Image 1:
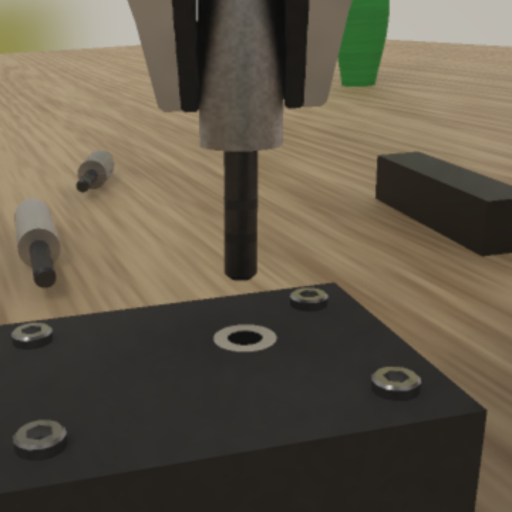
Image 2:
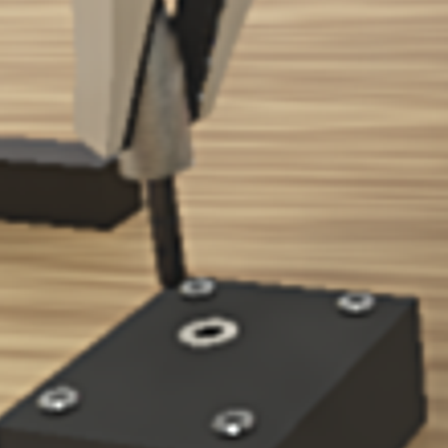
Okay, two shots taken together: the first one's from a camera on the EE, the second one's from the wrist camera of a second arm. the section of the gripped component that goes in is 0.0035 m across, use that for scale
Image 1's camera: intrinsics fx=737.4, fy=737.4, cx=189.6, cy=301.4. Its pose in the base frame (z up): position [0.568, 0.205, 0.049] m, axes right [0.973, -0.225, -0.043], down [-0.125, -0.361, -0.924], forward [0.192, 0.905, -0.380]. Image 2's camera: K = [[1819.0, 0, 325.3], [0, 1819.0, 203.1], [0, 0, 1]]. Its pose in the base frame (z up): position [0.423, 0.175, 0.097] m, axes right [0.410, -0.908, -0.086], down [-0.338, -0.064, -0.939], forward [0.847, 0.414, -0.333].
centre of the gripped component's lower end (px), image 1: [240, 277]
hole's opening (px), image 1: [244, 338]
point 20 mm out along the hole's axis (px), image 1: [241, 144]
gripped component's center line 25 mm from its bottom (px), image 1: [241, 27]
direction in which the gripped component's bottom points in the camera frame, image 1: [0.02, 0.94, 0.35]
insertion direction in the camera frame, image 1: [0.04, 0.92, 0.38]
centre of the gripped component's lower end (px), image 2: [173, 285]
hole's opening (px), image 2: [208, 332]
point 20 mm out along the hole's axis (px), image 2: [189, 165]
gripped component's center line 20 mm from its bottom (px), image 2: [151, 116]
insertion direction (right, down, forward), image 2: [0.09, 0.94, 0.33]
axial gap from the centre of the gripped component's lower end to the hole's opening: 5.0 mm
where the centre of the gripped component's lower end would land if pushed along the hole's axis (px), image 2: [178, 325]
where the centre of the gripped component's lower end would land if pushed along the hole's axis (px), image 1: [241, 320]

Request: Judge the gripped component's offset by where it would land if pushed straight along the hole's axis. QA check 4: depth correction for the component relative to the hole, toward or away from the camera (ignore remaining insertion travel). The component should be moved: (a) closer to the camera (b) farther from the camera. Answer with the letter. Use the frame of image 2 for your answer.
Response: a

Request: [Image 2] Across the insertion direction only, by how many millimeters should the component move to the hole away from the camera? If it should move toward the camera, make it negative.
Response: -3.1 mm

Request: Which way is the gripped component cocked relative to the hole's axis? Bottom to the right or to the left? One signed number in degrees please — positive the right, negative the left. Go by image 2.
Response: 0

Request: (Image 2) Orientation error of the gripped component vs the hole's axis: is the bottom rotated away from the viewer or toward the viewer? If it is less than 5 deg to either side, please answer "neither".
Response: neither

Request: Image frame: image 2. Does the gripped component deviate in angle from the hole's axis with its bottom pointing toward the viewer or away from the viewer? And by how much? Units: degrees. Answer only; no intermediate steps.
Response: toward, 2 deg
